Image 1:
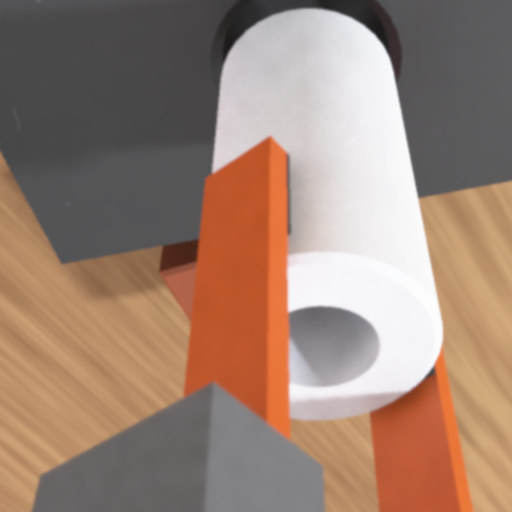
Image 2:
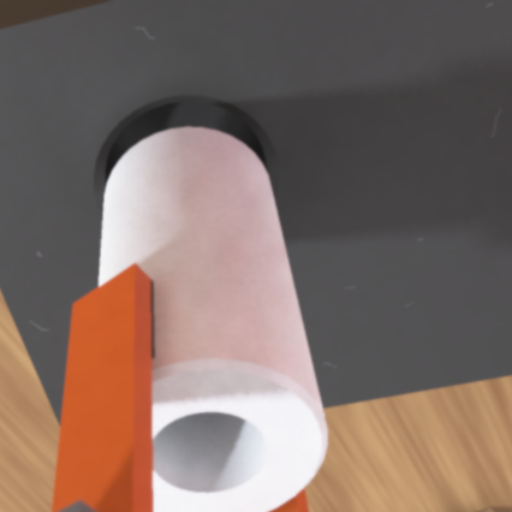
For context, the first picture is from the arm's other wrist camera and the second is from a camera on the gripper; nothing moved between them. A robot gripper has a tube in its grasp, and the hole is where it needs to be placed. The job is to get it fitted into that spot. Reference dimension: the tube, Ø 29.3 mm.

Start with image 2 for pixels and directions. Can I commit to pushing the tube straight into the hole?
Yes. It's lined up and straight, so push it straight in.
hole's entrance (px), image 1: [306, 64]
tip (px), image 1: [307, 87]
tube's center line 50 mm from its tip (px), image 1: [317, 295]
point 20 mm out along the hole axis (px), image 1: [308, 128]
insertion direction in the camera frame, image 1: [0.01, -0.64, 0.77]
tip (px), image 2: [188, 204]
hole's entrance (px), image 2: [186, 183]
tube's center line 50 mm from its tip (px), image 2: [204, 402]
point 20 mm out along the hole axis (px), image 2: [191, 244]
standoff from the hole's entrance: 7.6 mm
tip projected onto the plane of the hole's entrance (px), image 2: [186, 183]
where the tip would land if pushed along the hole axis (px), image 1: [306, 65]
